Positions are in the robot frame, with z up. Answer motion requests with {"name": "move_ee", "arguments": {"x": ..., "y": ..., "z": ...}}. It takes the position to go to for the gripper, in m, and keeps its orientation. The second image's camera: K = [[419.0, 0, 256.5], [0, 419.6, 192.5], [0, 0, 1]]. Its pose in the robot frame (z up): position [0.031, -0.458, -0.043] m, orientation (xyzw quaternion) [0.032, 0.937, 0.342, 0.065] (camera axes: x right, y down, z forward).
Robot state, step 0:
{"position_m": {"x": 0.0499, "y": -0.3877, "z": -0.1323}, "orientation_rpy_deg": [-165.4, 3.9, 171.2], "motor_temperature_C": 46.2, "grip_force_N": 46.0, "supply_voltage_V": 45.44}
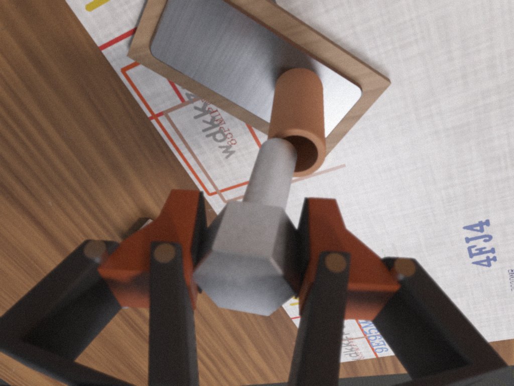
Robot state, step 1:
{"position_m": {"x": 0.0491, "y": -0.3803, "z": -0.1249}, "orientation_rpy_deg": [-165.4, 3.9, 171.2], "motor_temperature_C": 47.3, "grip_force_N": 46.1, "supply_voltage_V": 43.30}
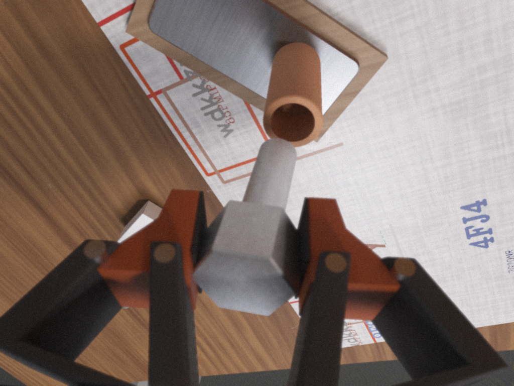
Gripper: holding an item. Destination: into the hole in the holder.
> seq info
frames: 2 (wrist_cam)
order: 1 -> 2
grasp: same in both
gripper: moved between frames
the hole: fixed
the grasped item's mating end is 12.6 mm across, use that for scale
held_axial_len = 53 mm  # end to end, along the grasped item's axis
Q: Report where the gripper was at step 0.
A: {"x": 0.0499, "y": -0.3877, "z": -0.1323}

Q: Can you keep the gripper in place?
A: {"name": "move_ee", "arguments": {"x": 0.0491, "y": -0.3803, "z": -0.1249}}
